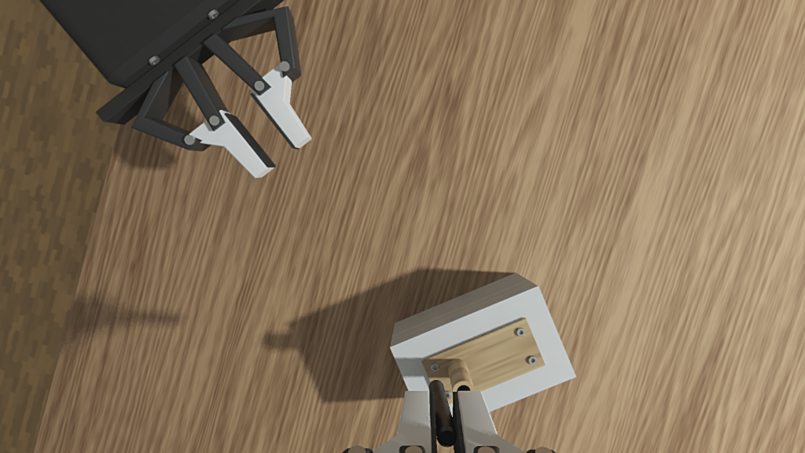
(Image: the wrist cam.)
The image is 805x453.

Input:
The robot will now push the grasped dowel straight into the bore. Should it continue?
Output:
No. Swing the grasped dowel's back end 2° left and 3° farther from the camera, pivoting on its tip. Shift the grasped dowel 11 mm right and 15 mm farther from the camera. Then guide it straight in.
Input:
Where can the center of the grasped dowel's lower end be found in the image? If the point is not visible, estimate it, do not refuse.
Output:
(436, 386)
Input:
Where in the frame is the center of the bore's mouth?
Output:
(463, 391)
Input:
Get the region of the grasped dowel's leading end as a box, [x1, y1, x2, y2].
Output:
[430, 381, 441, 392]
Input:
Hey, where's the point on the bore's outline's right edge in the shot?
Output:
(470, 390)
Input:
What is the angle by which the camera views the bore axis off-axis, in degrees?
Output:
22
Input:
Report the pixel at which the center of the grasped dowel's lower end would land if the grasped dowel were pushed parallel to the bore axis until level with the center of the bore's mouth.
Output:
(433, 364)
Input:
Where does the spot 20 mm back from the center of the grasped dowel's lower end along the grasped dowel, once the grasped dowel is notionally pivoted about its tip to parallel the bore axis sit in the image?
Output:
(438, 407)
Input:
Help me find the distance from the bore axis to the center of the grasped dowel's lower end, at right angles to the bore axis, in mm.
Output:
19
